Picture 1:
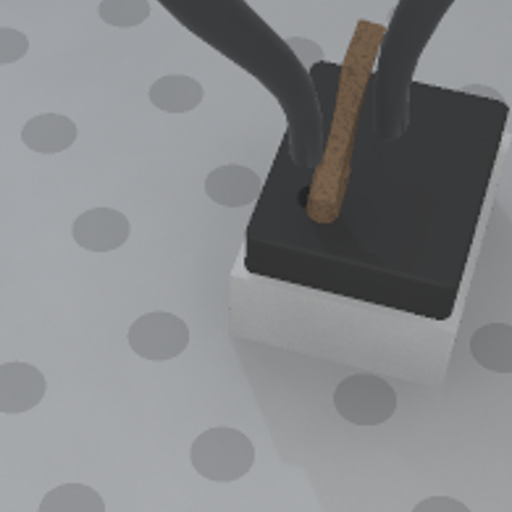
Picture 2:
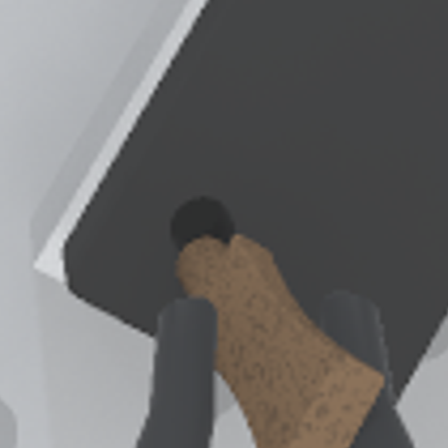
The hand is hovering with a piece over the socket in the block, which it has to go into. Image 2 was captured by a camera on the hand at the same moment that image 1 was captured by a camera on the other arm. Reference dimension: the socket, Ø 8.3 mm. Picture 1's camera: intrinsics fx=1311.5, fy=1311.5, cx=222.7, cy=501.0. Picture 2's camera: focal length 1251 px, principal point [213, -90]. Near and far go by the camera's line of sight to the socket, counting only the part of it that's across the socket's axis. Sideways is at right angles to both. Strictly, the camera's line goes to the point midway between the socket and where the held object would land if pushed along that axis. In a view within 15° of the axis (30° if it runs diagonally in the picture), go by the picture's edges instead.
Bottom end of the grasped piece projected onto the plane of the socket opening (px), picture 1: [322, 212]
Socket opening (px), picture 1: [316, 198]
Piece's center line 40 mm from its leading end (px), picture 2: [307, 405]
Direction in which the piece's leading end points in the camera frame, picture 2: [-0.26, -0.06, 0.96]
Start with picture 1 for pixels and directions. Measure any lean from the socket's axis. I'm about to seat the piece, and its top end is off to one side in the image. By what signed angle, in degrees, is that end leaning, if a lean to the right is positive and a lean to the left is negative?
5°
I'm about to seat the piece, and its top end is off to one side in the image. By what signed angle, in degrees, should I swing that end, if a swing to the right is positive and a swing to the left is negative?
-5°
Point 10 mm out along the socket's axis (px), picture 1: [319, 165]
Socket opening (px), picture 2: [202, 229]
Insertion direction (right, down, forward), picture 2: [-0.17, -0.04, 0.99]
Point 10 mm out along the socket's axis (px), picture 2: [215, 253]
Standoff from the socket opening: 0.5 mm
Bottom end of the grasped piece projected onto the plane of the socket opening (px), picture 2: [203, 263]
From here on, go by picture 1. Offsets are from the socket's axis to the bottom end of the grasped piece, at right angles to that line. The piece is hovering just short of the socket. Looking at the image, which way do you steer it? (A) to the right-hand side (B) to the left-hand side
B
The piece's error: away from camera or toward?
Toward the camera.
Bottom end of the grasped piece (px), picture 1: [322, 211]
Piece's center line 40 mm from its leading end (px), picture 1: [358, 68]
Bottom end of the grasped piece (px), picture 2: [204, 264]
